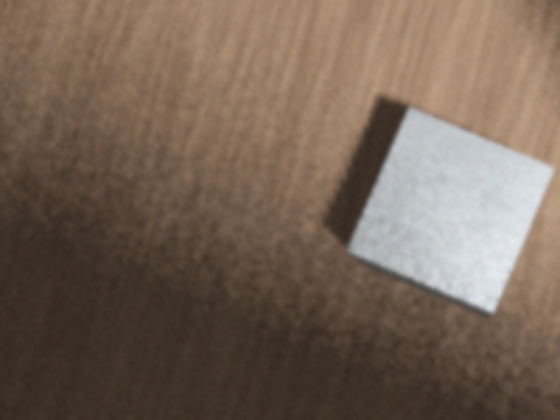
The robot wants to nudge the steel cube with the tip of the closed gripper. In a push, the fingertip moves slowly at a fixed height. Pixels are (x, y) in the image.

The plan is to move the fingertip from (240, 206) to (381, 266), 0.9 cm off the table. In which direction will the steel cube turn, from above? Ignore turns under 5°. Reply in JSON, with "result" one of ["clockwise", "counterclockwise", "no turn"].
{"result": "counterclockwise"}
